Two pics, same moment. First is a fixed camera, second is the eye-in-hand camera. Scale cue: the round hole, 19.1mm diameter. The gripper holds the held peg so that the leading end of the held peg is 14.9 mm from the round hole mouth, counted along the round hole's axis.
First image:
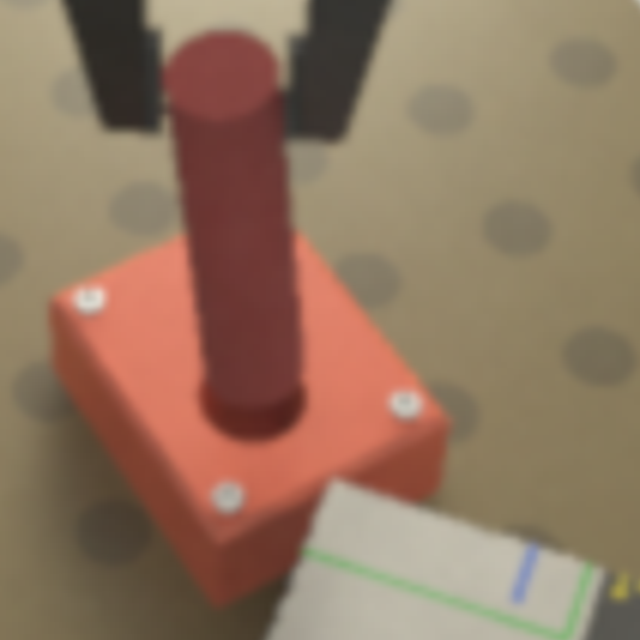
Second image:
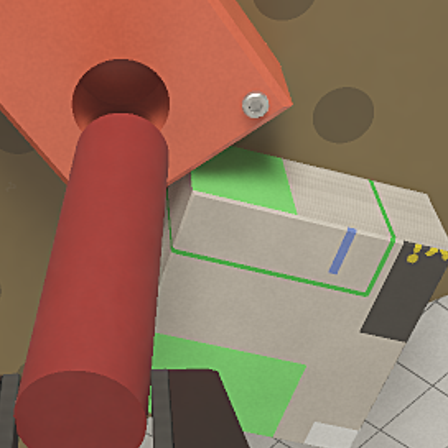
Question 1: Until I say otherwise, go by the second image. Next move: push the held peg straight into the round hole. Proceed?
No. Tilt the held peg's tail end 5° right, pivoting on its tip. Move the held peg 3.3 mm towards the camera. Then push it straight in.
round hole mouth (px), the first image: (252, 396)
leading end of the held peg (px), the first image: (253, 363)
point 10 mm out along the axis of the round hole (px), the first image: (253, 363)
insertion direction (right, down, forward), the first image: [0.03, 0.68, 0.73]
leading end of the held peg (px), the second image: (122, 155)
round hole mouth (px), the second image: (120, 105)
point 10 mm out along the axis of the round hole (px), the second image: (121, 128)
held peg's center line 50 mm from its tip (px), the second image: (97, 313)
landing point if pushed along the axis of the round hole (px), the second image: (121, 120)
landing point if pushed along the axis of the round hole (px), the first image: (252, 413)
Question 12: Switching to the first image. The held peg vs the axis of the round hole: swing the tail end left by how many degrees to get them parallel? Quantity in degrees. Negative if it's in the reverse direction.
-5
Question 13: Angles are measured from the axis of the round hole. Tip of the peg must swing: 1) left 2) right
1
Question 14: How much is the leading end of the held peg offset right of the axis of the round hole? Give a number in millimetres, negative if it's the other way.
0.0
